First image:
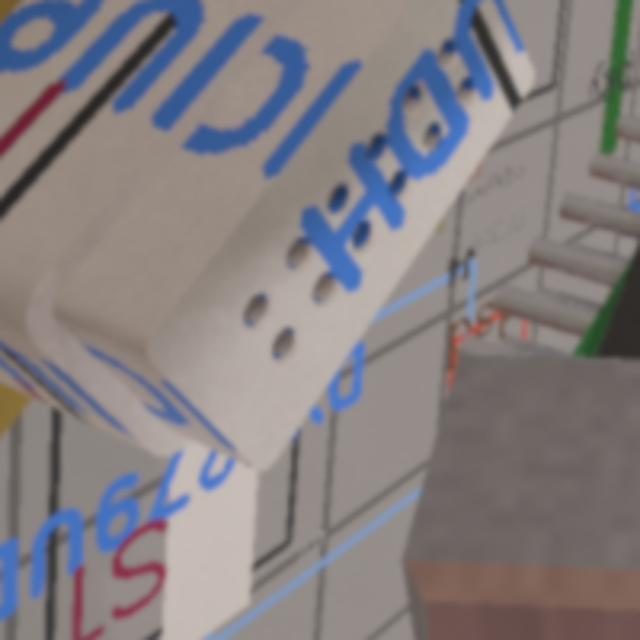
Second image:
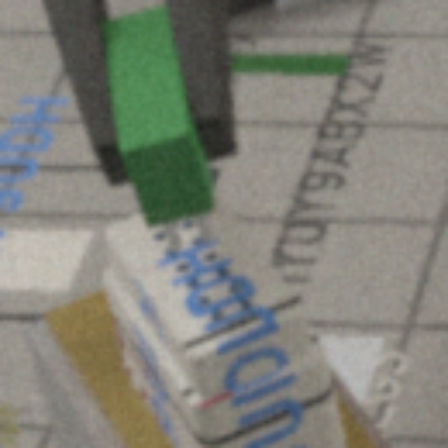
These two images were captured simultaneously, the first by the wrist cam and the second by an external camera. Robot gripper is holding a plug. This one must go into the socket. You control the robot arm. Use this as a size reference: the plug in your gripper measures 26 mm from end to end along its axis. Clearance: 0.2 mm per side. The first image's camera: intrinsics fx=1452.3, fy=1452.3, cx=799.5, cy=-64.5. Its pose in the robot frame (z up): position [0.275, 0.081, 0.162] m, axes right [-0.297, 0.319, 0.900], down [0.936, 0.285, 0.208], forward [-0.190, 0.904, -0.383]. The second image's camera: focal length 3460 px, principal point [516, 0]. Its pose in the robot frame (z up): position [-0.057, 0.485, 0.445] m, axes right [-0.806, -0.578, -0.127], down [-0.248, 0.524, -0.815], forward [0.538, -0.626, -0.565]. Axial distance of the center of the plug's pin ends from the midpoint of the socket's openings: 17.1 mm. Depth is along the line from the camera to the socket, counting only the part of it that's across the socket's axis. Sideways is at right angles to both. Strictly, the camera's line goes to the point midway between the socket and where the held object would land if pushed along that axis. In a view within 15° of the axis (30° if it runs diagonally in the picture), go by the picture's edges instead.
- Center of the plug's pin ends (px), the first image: [550, 251]
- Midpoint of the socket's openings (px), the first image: [371, 191]
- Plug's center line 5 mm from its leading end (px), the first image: [611, 269]
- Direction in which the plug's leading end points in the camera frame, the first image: [-0.95, -0.21, 0.25]
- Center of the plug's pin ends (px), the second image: [183, 188]
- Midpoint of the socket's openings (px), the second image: [202, 269]
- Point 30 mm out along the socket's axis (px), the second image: [168, 125]
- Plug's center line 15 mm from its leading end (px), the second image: [161, 124]
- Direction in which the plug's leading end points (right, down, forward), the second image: [0.17, 0.72, 0.67]
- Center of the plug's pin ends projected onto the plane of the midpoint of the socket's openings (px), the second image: [202, 269]
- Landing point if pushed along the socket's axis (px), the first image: [373, 189]

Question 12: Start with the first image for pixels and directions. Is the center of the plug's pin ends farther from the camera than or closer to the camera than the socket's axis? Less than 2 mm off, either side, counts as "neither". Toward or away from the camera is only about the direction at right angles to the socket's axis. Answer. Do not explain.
neither

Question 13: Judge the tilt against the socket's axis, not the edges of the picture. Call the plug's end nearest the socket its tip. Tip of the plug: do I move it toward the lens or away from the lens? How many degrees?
Away from the lens, 8°

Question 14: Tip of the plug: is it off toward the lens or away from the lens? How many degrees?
Toward the lens, 8°

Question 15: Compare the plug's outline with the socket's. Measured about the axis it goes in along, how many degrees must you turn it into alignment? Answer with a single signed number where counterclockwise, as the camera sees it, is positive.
+17 degrees

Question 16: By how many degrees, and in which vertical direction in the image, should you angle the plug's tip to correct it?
3° up

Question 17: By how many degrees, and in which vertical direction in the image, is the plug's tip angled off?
3° down
